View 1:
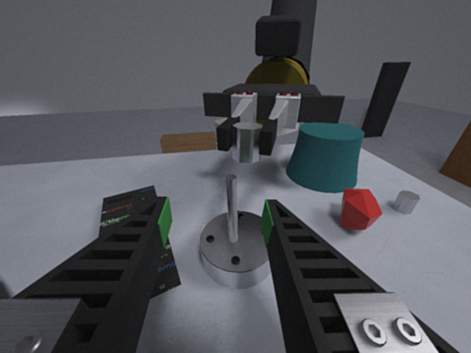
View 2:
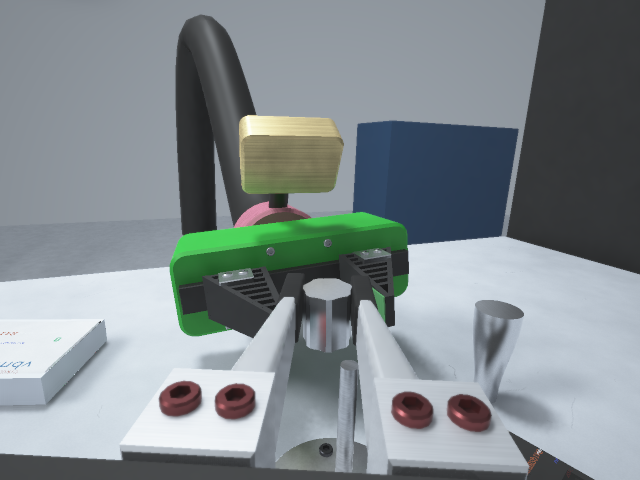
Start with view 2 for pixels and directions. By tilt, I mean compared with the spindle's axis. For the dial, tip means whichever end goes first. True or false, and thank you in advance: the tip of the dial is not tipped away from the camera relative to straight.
False
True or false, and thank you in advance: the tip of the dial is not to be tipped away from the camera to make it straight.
True
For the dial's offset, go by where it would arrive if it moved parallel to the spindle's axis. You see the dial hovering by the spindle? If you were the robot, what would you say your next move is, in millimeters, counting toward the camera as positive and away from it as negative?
-3.6 mm
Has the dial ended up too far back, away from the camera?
No
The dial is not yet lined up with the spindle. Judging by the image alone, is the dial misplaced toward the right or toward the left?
Toward the left
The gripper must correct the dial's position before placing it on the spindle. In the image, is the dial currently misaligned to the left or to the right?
To the left
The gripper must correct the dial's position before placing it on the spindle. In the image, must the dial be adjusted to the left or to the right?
To the right
